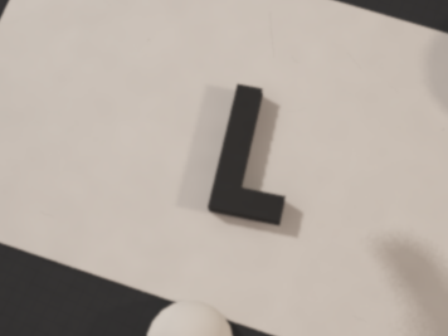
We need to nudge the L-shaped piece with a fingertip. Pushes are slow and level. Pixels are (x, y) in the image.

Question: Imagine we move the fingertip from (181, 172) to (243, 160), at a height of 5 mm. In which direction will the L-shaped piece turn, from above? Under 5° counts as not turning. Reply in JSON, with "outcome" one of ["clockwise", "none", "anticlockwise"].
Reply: {"outcome": "none"}
